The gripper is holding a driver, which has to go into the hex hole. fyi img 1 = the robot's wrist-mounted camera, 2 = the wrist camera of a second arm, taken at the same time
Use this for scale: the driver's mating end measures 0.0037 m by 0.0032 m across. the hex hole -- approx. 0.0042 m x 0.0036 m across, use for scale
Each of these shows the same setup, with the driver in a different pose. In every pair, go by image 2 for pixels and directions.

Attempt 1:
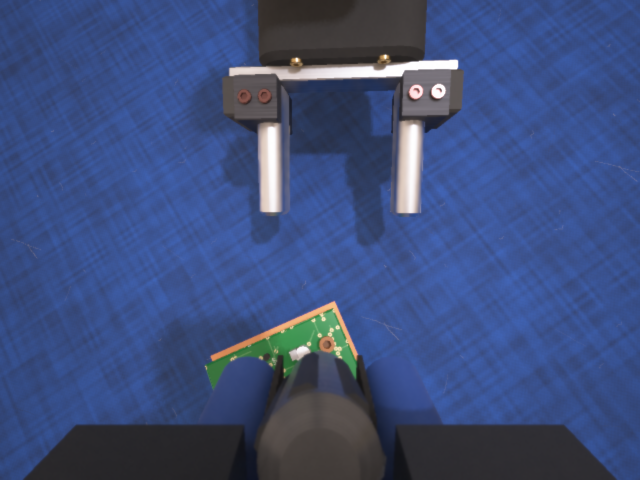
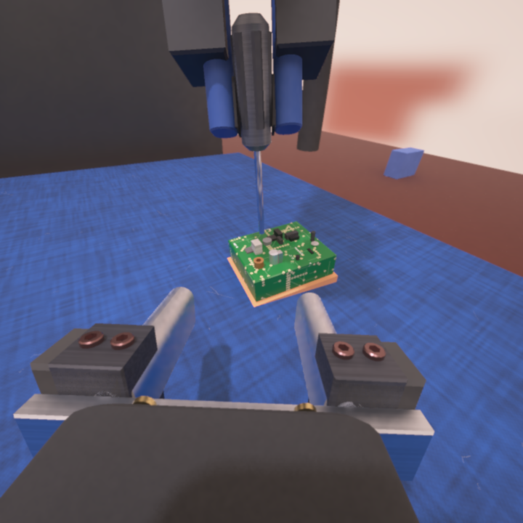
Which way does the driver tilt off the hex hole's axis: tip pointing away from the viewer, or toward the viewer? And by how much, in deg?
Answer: 0 degrees
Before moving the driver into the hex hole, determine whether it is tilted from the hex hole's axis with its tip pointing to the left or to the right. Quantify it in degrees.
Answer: 0 degrees
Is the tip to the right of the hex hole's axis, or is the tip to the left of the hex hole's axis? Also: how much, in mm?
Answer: right, 3 mm

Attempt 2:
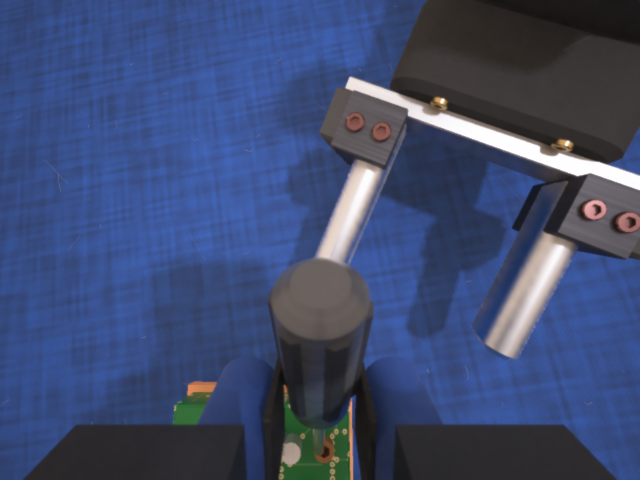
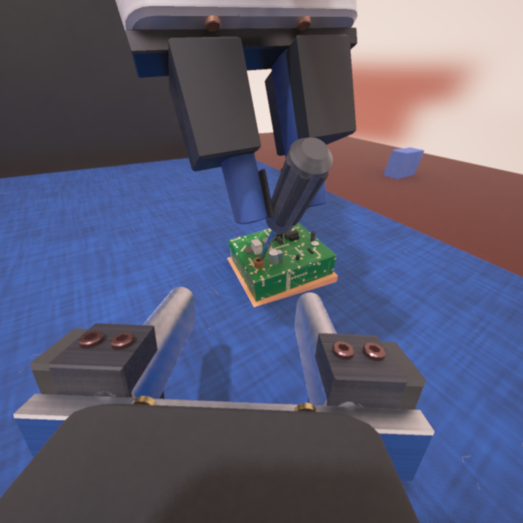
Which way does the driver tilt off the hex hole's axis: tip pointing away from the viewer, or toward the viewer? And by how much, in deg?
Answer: away, 31 degrees
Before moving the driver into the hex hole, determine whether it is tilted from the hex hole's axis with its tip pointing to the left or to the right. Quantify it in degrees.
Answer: left, 11 degrees
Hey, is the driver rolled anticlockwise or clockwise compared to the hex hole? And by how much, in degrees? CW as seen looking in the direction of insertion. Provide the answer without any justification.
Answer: anticlockwise, 13 degrees
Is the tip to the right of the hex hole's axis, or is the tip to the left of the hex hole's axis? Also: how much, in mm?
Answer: right, 2 mm

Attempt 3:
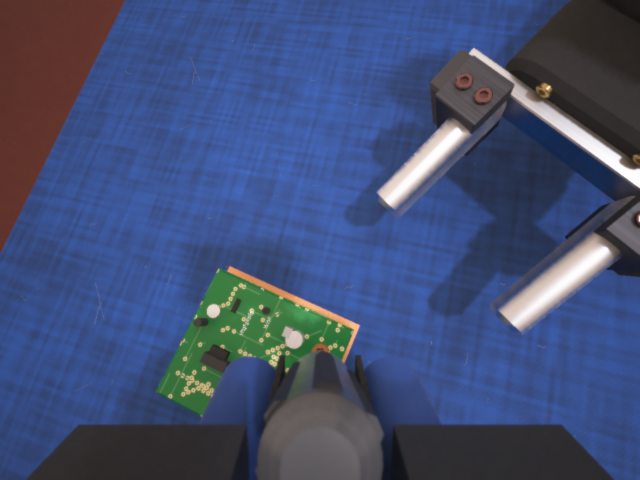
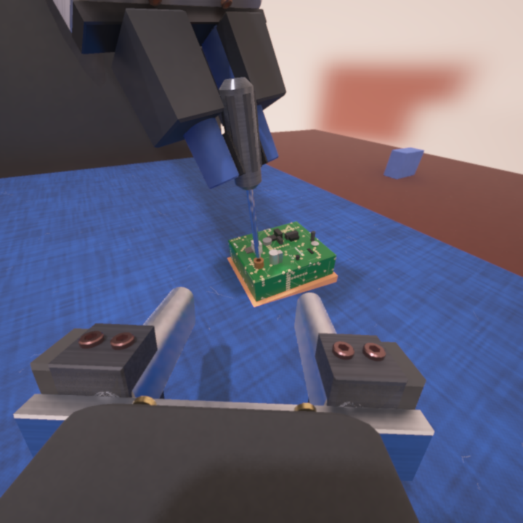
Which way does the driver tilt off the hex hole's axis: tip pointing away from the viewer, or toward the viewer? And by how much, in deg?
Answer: away, 1 degree
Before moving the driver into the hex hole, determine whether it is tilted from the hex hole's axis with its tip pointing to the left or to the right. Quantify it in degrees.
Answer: right, 3 degrees
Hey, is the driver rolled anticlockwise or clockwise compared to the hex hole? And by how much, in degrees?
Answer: anticlockwise, 8 degrees
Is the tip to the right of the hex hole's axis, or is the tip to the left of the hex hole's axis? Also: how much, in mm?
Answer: 0 mm

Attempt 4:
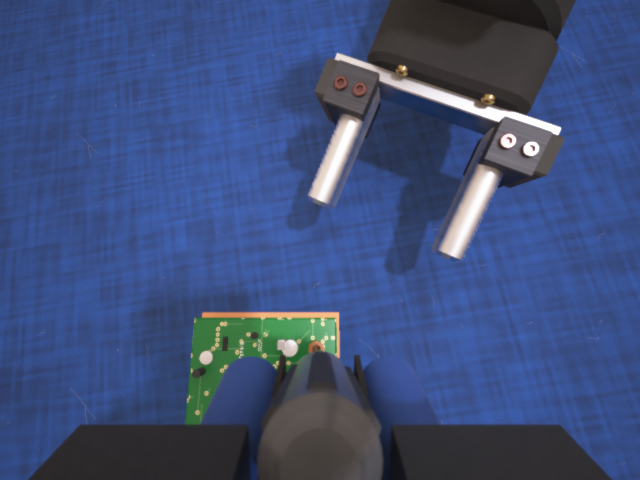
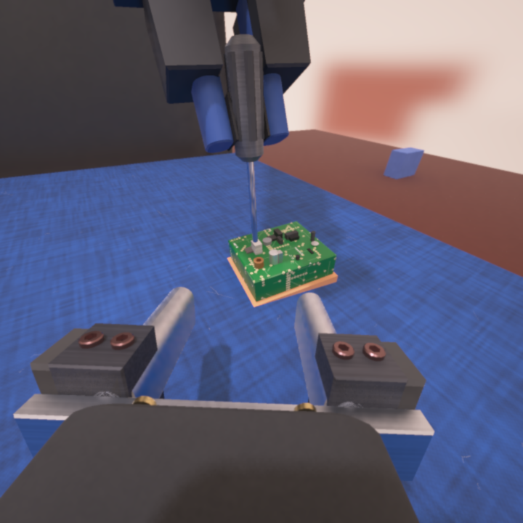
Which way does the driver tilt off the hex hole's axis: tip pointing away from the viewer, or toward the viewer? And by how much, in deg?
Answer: toward, 2 degrees
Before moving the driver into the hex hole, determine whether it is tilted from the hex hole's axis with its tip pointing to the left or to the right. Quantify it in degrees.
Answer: left, 1 degree
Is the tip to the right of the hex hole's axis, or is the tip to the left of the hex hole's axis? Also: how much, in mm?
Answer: left, 1 mm

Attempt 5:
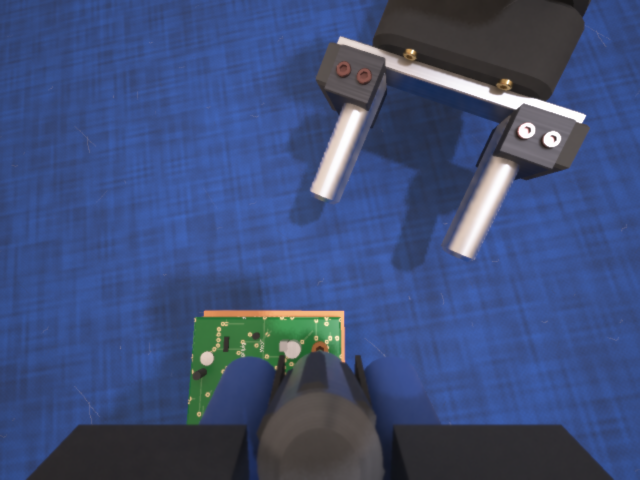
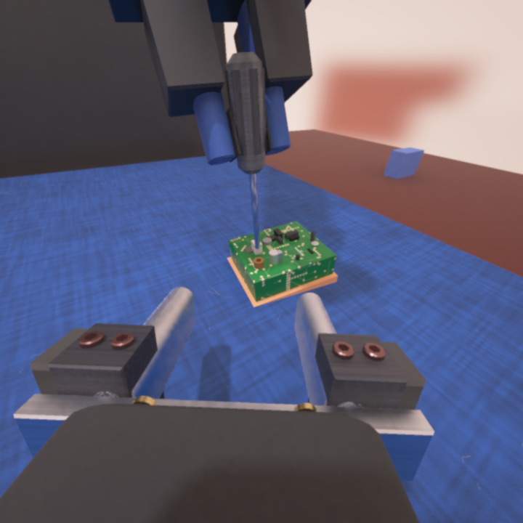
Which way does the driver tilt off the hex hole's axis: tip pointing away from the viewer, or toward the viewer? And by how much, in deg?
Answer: 0 degrees
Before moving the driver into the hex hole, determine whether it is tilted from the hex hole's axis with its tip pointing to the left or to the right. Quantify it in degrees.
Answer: 0 degrees
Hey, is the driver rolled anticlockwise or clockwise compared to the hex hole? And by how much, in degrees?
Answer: 0 degrees
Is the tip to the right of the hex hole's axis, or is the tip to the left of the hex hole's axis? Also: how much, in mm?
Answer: 0 mm
